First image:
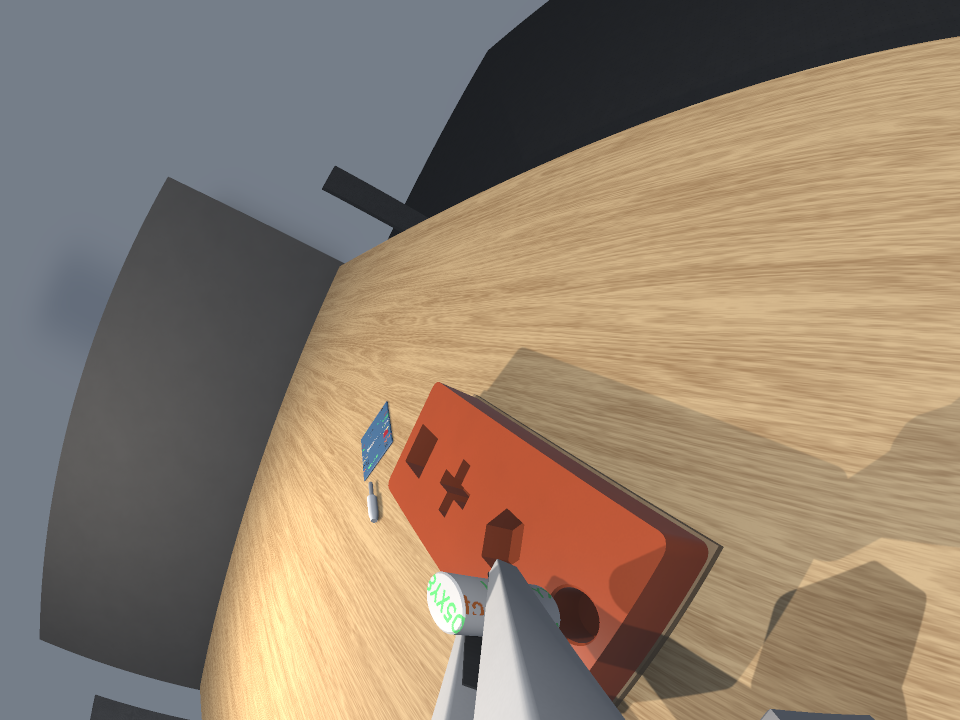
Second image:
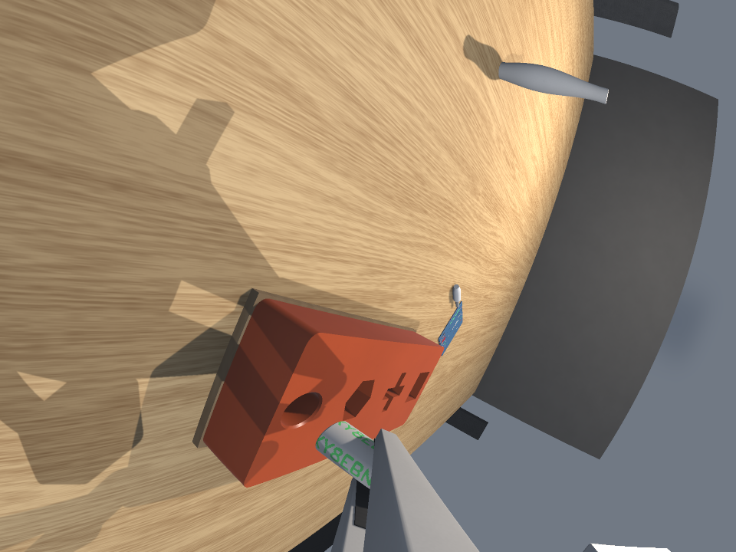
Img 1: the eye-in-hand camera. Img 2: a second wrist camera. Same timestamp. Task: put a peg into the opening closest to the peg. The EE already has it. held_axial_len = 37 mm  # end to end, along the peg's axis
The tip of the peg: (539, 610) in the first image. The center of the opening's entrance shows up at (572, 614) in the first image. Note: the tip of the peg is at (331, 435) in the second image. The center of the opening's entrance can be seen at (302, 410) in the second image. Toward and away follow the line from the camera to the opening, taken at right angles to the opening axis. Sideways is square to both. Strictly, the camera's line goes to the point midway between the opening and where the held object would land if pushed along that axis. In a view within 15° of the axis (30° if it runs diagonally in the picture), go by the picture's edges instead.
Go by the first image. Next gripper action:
It's lined up and straight, so push it straight in.
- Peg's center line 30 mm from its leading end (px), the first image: (463, 604)
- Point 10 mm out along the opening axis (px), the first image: (552, 613)
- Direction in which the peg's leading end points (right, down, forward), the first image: [0.79, 0.38, 0.49]
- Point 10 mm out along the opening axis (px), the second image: (319, 424)
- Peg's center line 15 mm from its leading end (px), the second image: (360, 456)
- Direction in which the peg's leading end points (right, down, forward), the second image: [-0.79, -0.38, 0.49]
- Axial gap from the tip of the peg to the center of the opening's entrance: 16.8 mm
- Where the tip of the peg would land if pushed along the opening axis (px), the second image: (302, 412)
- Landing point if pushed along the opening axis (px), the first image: (573, 612)
